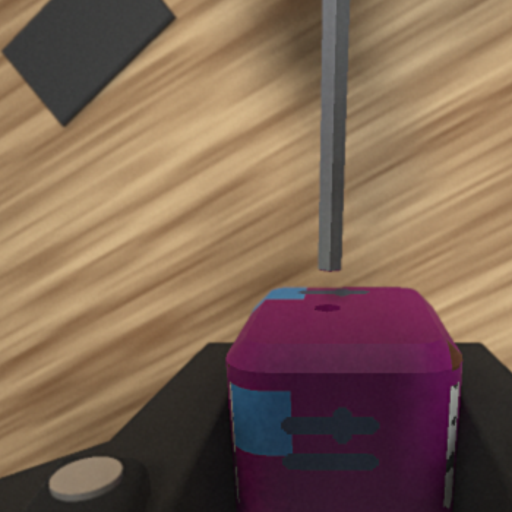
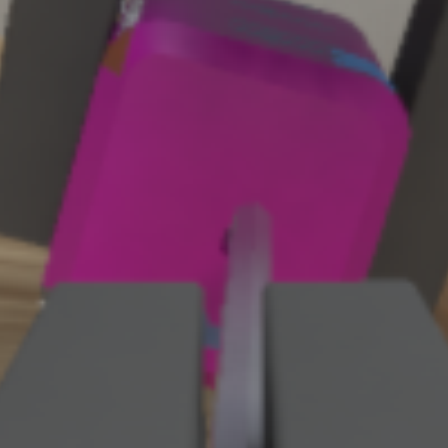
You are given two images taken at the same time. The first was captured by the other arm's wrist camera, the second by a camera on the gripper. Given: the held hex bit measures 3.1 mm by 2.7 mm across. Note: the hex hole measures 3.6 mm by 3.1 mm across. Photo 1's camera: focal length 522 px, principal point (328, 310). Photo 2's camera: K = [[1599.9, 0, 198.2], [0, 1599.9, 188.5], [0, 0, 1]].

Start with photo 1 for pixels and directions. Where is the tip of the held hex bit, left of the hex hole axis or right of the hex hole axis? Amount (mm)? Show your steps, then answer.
Tip at (329, 269), hex hole at (327, 307)
Gap along the axis ≈ 5.6 mm
Pushed straight in, it lands at (330, 316)
Its miss has a component of 2.5 px right
Scale that way ≈ 8.3 px/mm
Offset = 2.5 / 8.3 = 0.3 mm
So: right, 0.3 mm
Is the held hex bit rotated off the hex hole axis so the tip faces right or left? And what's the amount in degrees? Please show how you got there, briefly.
Tip at (329, 269)
20 mm back along its center line: (334, 79)
If it were straight, that would be at (328, 79)
The difference has a component of 6.5 px right
At about 9.69 px/mm, that's 6.5 / 9.69 = 0.7 mm
Its back end leans asin(0.7 / 20) = 2° that way, so its tip points left
So: left, 2 degrees
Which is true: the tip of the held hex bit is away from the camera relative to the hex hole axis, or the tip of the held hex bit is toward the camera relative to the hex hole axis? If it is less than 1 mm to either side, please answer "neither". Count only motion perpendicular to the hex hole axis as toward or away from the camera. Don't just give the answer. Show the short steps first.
Photo 1: tip at (329, 269), hex hole at (327, 307)
Photo 2: tip at (250, 220), hex hole at (241, 245)
Let g be the gap along the axis, d the offset away from photo 1's camera, and s the offset to the right in photo 1
s ≈ 0.3 mm
In photo 1 it looks 4.4 mm out along the axis: 0.96 g + 0.27 d = 4.4
In photo 2 it looks -1.8 mm out along the axis: 0.29 g + 0.92 d - 0.27 s = -1.8
Solving: g = 5.6 mm, d = -3.6 mm
So: toward
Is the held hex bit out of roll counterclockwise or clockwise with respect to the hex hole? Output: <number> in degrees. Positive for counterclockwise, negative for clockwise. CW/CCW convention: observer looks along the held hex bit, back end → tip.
1
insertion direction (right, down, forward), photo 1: [0.01, 0.96, 0.28]
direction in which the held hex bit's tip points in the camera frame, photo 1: [-0.02, 0.96, 0.29]
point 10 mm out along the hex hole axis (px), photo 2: (243, 284)
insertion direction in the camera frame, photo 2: [0.02, -0.25, 0.97]
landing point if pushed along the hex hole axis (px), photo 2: (249, 201)
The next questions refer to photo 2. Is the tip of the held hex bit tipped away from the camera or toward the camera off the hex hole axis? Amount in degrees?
away, 1 degree
